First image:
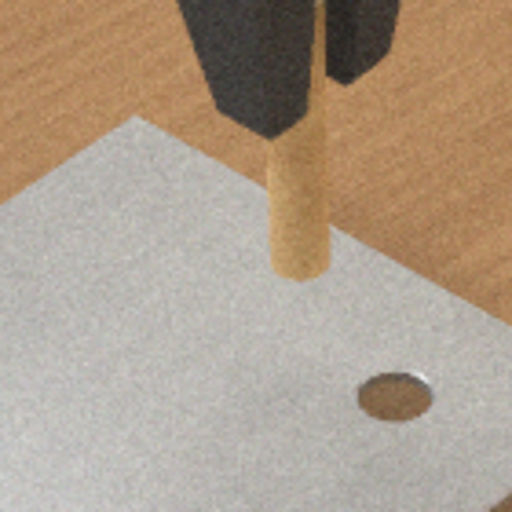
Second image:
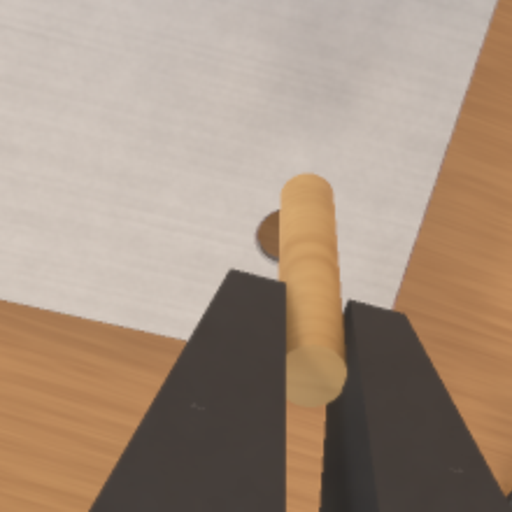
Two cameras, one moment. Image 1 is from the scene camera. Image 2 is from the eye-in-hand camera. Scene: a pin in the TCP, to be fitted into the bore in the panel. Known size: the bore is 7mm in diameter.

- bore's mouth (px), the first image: (395, 394)
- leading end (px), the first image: (300, 261)
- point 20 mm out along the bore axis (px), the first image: (393, 232)
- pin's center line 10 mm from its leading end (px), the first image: (297, 179)
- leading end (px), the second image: (307, 197)
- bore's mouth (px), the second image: (287, 238)
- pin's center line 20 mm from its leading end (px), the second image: (309, 301)
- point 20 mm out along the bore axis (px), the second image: (286, 336)
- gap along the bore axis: 11.1 mm
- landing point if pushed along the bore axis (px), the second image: (305, 153)
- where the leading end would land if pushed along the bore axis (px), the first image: (303, 348)
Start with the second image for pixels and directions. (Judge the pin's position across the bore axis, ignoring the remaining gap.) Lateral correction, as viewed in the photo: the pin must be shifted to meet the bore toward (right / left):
Left
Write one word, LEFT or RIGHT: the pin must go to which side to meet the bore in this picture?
LEFT
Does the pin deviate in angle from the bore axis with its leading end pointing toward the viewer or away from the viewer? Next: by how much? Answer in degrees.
0 deg
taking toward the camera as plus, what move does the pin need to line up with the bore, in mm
-10.6 mm
